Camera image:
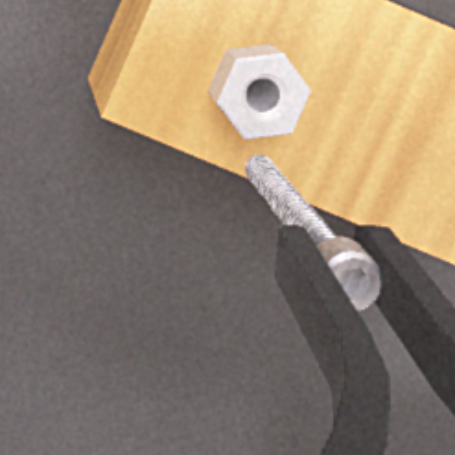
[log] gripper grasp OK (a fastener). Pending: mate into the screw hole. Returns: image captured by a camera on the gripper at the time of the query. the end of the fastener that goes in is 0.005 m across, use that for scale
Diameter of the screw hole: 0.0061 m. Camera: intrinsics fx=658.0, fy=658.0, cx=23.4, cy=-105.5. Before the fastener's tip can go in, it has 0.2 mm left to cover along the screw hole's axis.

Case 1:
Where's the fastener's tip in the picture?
x=258, y=167

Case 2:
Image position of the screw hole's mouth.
x=265, y=97

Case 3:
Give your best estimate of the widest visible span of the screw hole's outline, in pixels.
35 px

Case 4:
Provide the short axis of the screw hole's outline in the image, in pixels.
34 px

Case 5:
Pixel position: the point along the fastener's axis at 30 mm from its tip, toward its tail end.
x=346, y=275

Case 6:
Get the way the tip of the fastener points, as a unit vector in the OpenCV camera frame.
[-0.01, -0.04, 1.00]

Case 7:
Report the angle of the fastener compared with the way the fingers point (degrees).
8.6°

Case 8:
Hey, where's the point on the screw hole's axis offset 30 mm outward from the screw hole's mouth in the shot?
x=355, y=179

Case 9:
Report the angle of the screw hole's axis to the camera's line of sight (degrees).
27.7°

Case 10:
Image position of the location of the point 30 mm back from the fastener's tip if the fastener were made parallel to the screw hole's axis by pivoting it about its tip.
x=346, y=275

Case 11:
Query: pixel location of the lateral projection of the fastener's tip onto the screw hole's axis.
x=265, y=97

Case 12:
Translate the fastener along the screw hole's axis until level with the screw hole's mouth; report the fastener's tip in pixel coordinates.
x=258, y=167

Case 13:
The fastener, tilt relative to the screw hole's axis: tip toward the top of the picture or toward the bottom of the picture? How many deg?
0.0°

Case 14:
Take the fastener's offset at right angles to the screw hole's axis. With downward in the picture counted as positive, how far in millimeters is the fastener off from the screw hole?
+12.3 mm
